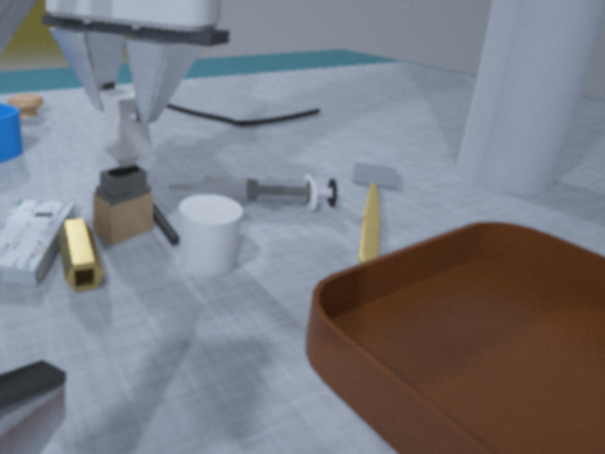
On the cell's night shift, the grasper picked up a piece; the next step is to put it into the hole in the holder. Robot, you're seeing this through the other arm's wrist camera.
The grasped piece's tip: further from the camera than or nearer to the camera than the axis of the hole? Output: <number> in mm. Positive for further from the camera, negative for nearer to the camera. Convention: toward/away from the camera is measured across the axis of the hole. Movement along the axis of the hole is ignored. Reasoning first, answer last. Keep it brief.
Tip at (127, 164), hole at (123, 170)
Gap along the axis ≈ 1.1 mm
Pushed straight in, it lands at (127, 166)
Its miss has a component of 4.3 px further from the camera
Scale that way ≈ 0.77 px/mm
Offset = 4.3 / 0.77 = 5.6 mm
Answer: +5.6
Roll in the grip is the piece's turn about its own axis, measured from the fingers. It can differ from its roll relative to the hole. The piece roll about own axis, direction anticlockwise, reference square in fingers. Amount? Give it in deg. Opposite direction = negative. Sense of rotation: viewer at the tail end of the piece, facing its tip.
-16
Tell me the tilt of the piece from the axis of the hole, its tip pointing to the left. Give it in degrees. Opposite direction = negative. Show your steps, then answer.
Tip at (127, 164)
30 mm back along its center line: (126, 115)
If it were straight, that would be at (128, 116)
The difference has a component of 1.7 px to the left
At about 1.78 px/mm, that's 1.7 / 1.78 = 1.0 mm
Its tail end leans asin(1.0 / 30) = 2° that way, so its tip points to the right
Answer: -2
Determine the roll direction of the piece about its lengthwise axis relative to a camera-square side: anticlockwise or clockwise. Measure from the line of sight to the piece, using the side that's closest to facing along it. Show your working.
Across its tip, its midline runs from (120, 166) to (133, 163)
Square to the camera, that would run from (119, 164) to (134, 164)
So it's rolled about 32° anticlockwise
Answer: anticlockwise
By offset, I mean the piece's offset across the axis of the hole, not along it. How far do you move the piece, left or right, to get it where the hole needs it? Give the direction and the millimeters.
1.8 mm left
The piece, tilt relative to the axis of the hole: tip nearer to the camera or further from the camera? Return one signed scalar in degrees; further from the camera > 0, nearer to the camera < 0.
-4
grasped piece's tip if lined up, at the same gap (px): (123, 169)
